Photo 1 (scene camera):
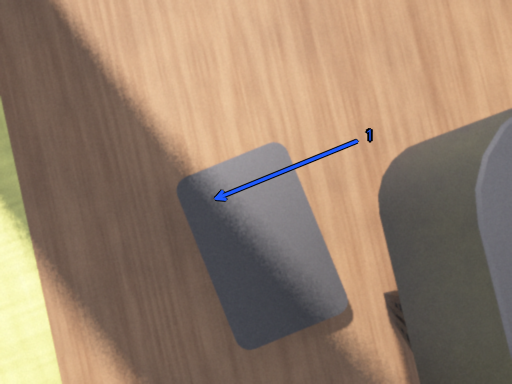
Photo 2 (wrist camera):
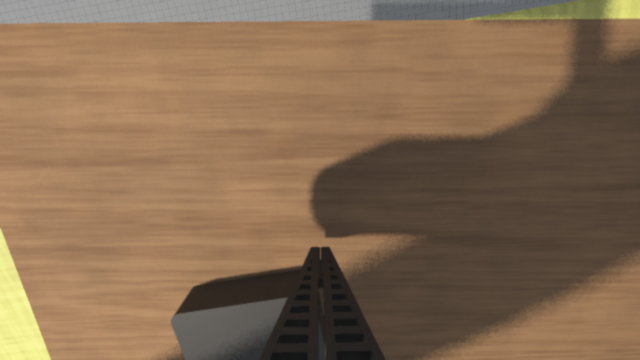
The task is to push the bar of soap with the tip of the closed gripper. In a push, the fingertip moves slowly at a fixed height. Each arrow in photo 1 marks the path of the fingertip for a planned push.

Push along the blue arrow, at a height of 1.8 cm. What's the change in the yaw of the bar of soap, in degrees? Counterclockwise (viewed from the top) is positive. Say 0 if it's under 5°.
39

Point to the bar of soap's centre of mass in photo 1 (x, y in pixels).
(261, 242)
